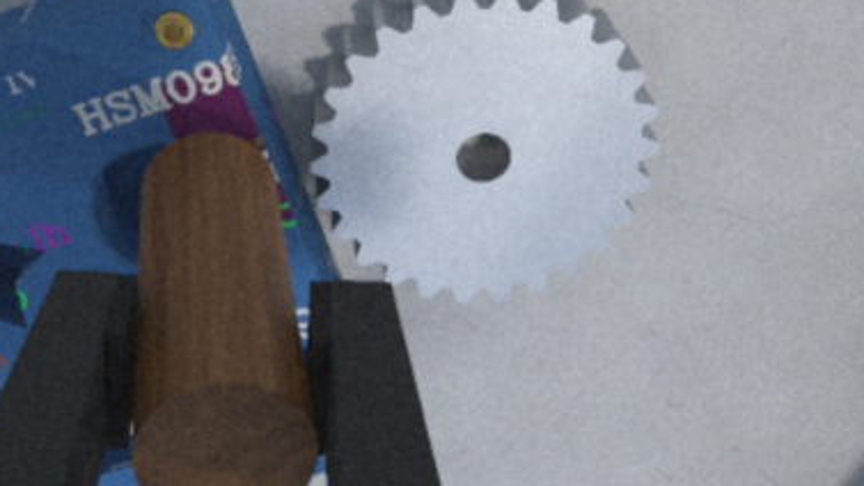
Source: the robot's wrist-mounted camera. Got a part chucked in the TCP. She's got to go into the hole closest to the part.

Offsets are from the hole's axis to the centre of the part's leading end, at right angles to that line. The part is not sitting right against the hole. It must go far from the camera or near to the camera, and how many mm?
Far from the camera, by 9.6 mm.
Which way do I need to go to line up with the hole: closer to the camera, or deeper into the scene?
Deeper into the scene.
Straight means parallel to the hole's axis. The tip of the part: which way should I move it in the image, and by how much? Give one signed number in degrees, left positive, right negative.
-5°
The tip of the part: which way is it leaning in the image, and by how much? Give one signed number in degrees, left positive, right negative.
5°
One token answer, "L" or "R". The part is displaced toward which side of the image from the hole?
R
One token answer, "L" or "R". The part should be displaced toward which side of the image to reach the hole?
L
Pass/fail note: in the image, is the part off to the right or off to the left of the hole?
Off to the right
